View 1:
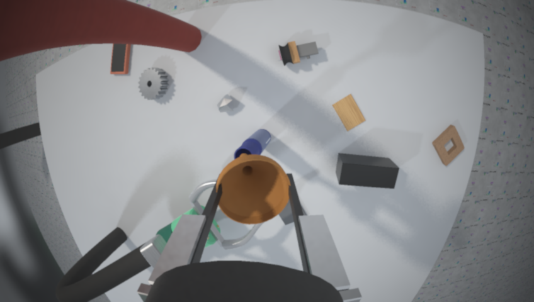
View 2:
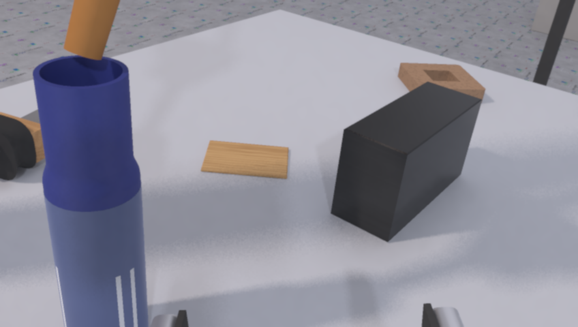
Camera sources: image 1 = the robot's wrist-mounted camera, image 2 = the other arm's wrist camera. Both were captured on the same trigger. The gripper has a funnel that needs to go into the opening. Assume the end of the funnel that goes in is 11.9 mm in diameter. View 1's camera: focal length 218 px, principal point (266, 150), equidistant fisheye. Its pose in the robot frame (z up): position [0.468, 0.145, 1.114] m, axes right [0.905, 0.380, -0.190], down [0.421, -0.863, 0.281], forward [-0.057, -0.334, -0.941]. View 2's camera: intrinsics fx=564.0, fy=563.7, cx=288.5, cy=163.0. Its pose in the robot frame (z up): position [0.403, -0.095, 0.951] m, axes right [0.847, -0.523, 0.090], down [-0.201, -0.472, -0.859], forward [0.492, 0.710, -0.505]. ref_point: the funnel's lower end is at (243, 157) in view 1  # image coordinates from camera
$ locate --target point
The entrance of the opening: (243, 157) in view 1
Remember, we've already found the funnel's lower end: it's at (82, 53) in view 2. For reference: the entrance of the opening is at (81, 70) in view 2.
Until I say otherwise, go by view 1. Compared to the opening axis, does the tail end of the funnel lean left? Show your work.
Tip at (243, 157)
50 mm back along its center line: (249, 177)
If it were straight, that would be at (227, 174)
The difference has a component of 20.2 px right
At about 1.07 px/mm, that's 20.2 / 1.07 = 18.9 mm
Its tail end leans asin(18.9 / 50) = 22° that way, so its tip points left
Final answer: no
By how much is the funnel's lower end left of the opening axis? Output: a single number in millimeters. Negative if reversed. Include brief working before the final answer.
Tip at (243, 157), opening at (243, 157)
Gap along the axis ≈ 4.0 mm
Pushed straight in, it lands at (245, 156)
Its miss has a component of 1.3 px right
Scale that way ≈ 0.86 px/mm
Offset = 1.3 / 0.86 = 1.5 mm
Final answer: -1.5
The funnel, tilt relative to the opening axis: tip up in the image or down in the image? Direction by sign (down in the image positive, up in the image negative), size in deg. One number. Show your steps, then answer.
Tip at (243, 157)
50 mm back along its center line: (249, 177)
If it were straight, that would be at (227, 174)
The difference has a component of 2.4 px down in the image
At about 1.04 px/mm, that's 2.4 / 1.04 = 2.3 mm
Its tail end leans asin(2.3 / 50) = 3° that way, so its tip points up in the image
Final answer: -3
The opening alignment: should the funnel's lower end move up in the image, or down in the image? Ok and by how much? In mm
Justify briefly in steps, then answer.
Tip at (243, 157), opening at (243, 157)
Gap along the axis ≈ 4.0 mm
Pushed straight in, it lands at (245, 156)
Its miss has a component of 0.9 px up in the image
Scale that way ≈ 0.85 px/mm
Offset = 0.9 / 0.85 = 1.1 mm
Final answer: down, 1.1 mm
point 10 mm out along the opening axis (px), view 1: (241, 160)
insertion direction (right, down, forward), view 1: [0.19, -0.28, 0.94]
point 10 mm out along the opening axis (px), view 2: (78, 33)
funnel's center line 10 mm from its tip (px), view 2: (92, 16)
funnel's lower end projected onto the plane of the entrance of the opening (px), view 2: (84, 68)
